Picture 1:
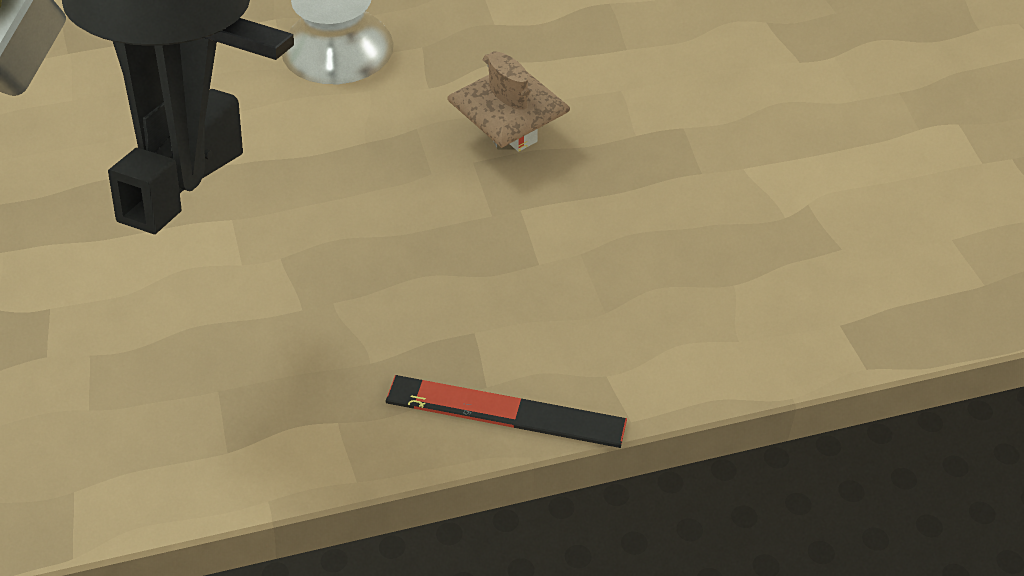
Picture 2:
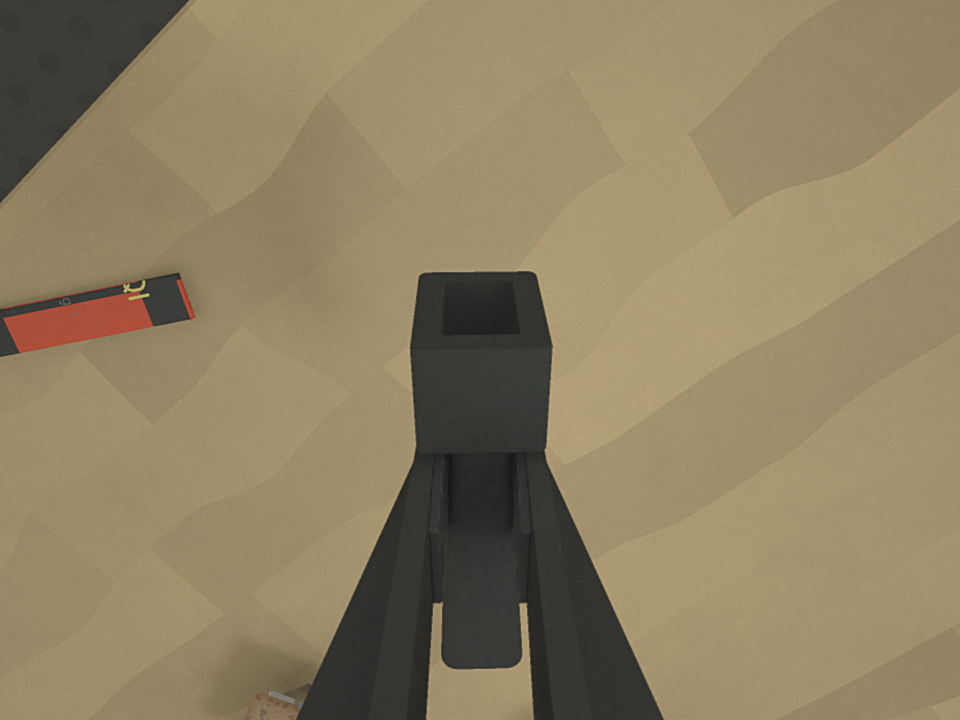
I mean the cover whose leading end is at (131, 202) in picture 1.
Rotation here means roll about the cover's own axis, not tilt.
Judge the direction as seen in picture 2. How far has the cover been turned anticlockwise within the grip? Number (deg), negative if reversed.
1
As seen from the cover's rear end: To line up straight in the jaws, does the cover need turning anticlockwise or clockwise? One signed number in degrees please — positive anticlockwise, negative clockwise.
1
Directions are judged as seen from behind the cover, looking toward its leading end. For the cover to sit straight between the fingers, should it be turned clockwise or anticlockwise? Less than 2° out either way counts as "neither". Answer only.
neither
